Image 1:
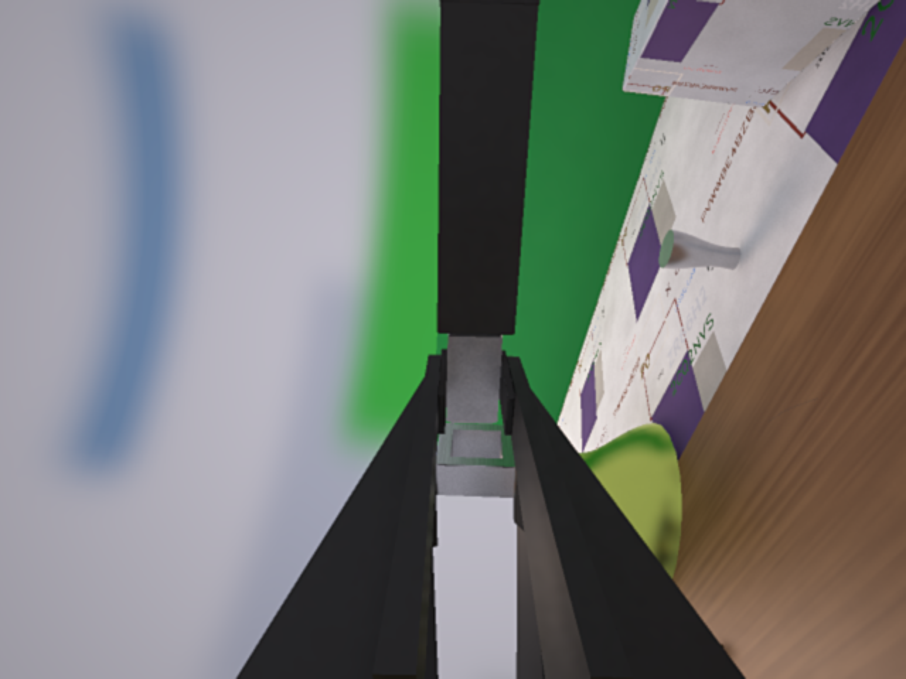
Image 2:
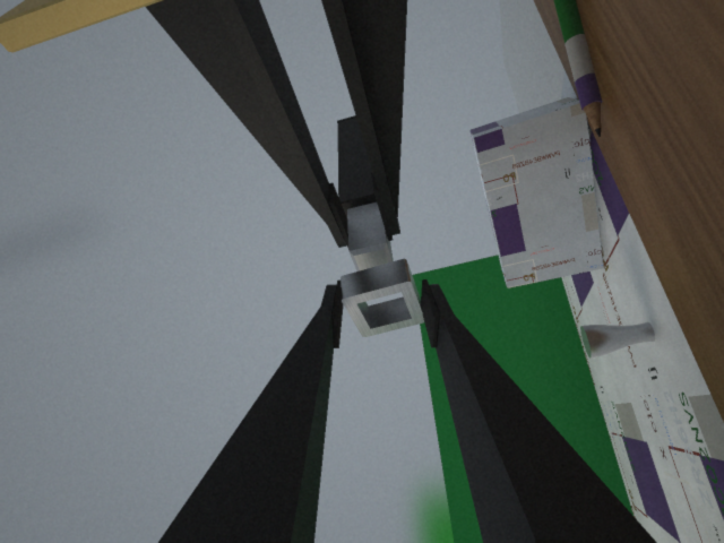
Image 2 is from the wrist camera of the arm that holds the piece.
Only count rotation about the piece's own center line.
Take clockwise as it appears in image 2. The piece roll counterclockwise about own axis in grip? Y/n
Yes
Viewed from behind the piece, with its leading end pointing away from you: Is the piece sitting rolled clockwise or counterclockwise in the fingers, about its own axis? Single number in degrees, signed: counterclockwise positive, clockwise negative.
18
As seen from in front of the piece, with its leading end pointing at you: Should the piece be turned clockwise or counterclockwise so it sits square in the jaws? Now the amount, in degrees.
Counterclockwise, 18 degrees
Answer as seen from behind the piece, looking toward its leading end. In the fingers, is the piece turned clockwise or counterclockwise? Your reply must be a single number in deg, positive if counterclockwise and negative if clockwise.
18
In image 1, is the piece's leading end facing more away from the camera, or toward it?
Toward
